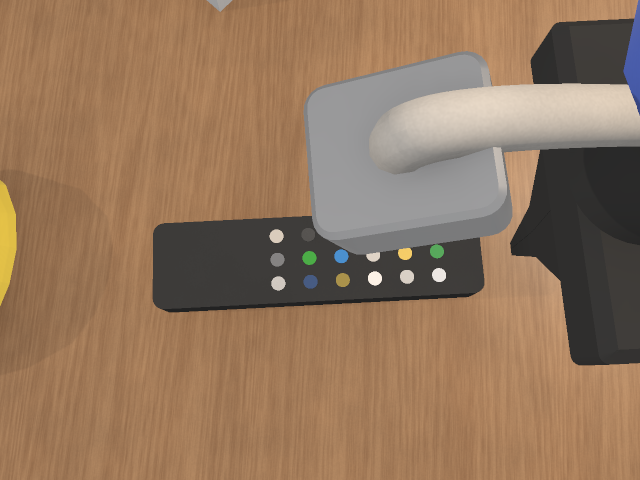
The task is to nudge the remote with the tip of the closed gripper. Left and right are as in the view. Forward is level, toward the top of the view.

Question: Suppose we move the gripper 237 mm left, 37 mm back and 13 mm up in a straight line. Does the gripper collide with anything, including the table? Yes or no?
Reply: Yes
